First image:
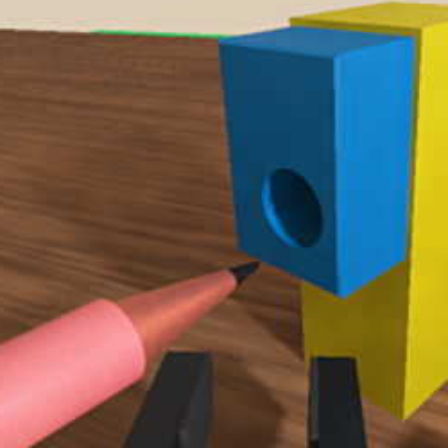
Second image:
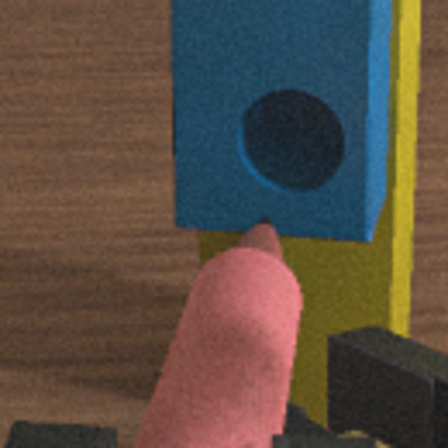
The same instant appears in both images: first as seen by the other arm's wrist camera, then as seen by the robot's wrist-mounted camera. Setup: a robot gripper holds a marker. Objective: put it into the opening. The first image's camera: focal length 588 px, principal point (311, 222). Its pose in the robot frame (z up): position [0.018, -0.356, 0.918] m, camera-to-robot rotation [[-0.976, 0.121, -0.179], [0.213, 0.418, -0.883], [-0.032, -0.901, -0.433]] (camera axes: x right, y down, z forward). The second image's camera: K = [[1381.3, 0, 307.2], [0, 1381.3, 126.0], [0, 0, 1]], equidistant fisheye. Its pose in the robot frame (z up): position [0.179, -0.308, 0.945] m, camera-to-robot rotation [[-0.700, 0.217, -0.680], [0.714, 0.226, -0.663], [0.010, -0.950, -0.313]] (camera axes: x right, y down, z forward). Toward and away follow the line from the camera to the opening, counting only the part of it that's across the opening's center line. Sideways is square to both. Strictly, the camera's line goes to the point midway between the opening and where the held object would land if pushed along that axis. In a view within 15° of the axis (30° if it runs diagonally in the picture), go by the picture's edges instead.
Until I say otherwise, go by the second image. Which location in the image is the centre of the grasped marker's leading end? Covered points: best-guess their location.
(267, 219)
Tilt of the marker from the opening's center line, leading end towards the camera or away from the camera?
away
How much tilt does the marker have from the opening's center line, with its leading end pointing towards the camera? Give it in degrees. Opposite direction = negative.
-6.9
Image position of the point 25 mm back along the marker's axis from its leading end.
(256, 262)
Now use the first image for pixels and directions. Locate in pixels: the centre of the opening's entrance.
(291, 209)
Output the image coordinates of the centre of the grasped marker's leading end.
(257, 264)
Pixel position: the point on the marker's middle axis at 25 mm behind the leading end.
(184, 303)
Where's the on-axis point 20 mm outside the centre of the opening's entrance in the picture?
(231, 236)
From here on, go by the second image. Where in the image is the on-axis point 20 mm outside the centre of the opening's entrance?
(271, 176)
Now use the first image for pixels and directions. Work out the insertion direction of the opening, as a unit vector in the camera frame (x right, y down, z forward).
[0.68, -0.34, 0.65]
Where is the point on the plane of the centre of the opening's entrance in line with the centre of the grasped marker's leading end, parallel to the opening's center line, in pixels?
(286, 249)
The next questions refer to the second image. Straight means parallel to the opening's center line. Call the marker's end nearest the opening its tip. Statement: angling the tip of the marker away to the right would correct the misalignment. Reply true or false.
true
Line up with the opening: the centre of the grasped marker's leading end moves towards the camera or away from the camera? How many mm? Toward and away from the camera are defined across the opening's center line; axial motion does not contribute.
12.4 mm towards
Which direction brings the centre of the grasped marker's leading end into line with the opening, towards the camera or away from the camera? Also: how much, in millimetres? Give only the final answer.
12.4 mm towards
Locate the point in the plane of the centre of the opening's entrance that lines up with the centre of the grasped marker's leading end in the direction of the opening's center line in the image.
(277, 200)
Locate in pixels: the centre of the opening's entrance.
(291, 142)
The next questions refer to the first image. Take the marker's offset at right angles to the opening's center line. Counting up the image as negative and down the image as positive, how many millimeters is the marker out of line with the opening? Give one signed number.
+8.8 mm
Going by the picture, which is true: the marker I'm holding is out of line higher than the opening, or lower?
lower
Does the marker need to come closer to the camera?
Yes.
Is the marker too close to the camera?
No.
